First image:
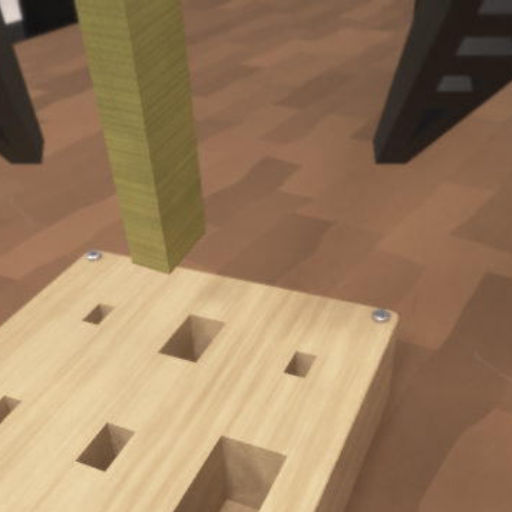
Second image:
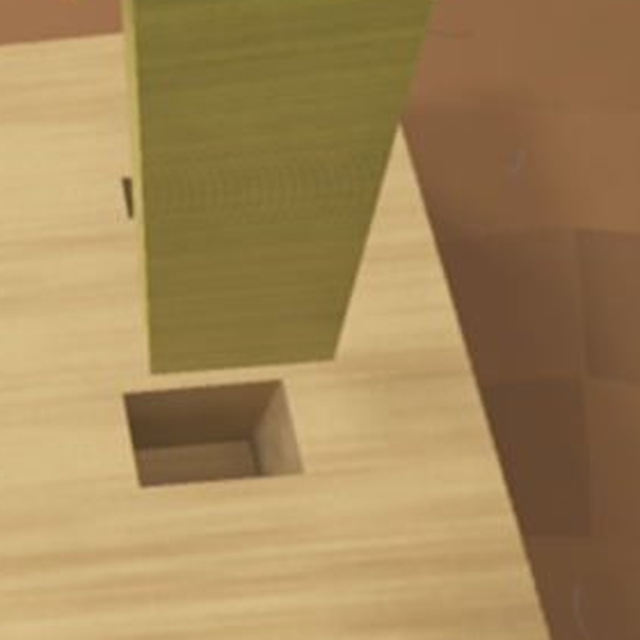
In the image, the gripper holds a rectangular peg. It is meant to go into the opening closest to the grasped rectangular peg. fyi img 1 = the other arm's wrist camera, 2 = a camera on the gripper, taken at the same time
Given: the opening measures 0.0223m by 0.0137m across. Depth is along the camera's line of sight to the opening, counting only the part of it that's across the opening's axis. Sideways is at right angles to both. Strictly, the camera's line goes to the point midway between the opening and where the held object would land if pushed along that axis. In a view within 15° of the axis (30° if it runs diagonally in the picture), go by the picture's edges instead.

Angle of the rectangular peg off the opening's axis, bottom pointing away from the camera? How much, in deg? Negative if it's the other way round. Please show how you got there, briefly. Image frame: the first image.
If it were straight, the rectangular peg would be seen about 60° from end-on
It's seen about 52° from end-on
Its top leans 60 - 52 = 8° closer to the camera, so its bottom points farther from the camera
So: 8

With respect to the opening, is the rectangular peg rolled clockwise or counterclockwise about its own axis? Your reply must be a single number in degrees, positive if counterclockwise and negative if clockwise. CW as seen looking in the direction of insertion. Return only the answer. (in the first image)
-3

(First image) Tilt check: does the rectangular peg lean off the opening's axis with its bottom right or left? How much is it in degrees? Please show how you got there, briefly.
Bottom at (170, 247)
50 mm back along its center line: (143, 82)
If it were straight, that would be at (148, 70)
The difference has a component of 6.2 px left
At about 4.12 px/mm, that's 6.2 / 4.12 = 1.5 mm
Its top leans asin(1.5 / 50) = 2° that way, so its bottom points right
So: 2° right
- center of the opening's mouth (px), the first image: (192, 337)
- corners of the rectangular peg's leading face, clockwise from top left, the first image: (170, 221), (206, 231), (169, 274), (132, 263)
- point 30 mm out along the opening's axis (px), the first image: (184, 257)
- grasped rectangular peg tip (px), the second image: (233, 318)
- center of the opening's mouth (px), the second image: (211, 433)
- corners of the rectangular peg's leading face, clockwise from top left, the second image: (137, 277), (316, 260), (333, 360), (150, 375)
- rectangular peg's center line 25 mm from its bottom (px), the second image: (240, 246)
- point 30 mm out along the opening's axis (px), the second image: (248, 354)
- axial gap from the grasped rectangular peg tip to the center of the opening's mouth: 34.0 mm
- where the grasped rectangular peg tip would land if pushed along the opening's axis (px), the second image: (193, 410)
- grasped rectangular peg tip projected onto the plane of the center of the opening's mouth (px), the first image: (181, 338)

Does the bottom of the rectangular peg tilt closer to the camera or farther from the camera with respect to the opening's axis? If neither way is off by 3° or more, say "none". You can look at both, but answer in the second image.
farther

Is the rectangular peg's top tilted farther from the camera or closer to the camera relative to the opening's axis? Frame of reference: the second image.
closer
